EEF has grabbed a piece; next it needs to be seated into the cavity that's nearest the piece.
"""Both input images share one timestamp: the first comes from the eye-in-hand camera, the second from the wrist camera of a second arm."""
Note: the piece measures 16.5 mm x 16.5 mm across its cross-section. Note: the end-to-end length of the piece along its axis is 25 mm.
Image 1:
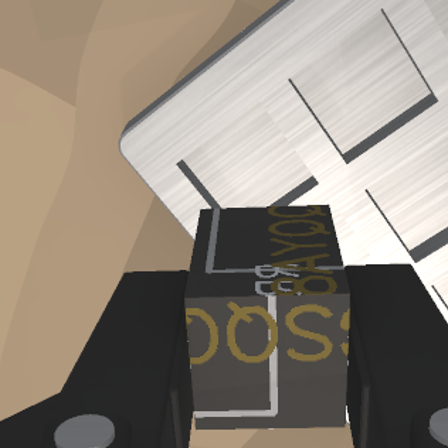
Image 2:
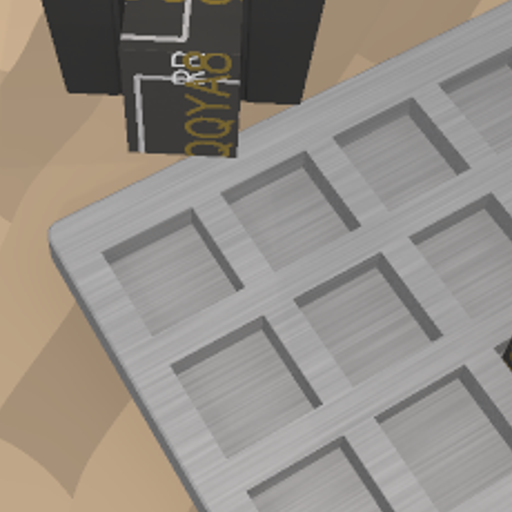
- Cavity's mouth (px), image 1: (247, 173)
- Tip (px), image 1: (265, 265)
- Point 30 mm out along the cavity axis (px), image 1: (249, 236)
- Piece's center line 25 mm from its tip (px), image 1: (268, 363)
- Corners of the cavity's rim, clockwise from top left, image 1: (175, 164), (259, 100), (319, 183), (237, 240)
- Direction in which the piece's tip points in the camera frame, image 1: [0.04, -0.50, 0.86]
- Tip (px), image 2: (186, 110)
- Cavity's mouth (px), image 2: (172, 269)
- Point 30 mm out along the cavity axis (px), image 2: (172, 186)
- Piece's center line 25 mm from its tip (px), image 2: (184, 7)
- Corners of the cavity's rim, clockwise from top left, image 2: (101, 252), (191, 207), (245, 287), (152, 336)
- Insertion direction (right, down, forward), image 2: [0.00, 0.57, 0.82]
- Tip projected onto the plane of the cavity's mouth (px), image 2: (185, 254)
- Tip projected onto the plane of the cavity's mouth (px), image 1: (258, 156)
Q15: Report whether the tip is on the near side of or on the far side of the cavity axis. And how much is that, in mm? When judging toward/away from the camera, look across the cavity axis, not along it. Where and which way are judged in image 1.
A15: Near side, 3.2 mm
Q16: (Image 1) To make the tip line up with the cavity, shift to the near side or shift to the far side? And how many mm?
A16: Far side, 3.2 mm
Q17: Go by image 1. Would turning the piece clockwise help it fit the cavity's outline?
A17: No.
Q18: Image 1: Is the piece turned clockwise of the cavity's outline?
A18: Yes.
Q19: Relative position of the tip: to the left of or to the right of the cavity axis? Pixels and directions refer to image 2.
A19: Right
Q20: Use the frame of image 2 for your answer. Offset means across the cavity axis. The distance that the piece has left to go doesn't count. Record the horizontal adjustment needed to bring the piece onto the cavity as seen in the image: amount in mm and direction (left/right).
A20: 2.3 mm left
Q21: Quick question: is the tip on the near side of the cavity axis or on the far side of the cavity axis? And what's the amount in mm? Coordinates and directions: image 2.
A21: Far side, 3.1 mm
